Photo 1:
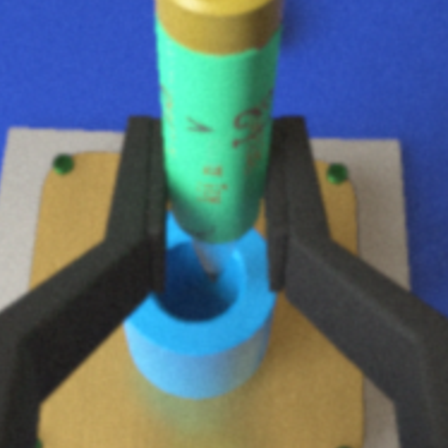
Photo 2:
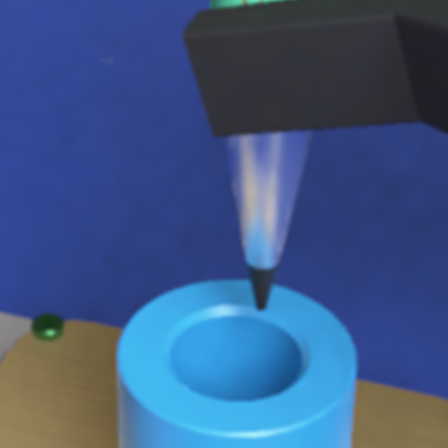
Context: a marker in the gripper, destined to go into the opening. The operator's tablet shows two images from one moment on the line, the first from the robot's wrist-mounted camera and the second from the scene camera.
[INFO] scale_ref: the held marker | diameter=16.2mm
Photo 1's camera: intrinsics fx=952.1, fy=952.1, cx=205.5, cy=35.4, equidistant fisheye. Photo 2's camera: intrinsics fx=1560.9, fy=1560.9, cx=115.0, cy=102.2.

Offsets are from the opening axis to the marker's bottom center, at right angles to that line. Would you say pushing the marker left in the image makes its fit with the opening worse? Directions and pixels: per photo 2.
No

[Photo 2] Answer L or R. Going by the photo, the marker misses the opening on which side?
R

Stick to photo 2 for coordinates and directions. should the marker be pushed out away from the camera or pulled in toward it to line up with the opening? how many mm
pulled in toward the camera, 3.0 mm
